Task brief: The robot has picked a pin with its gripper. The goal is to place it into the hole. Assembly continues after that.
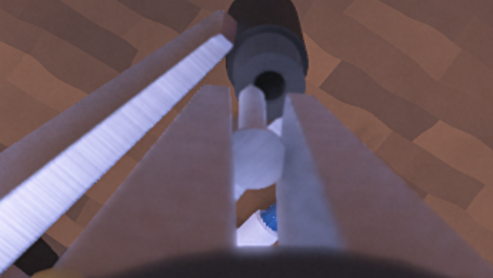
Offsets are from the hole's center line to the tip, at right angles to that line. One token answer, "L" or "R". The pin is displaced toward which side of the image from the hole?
L

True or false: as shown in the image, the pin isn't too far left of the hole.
False

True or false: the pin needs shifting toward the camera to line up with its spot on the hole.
False

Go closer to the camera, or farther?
Farther.
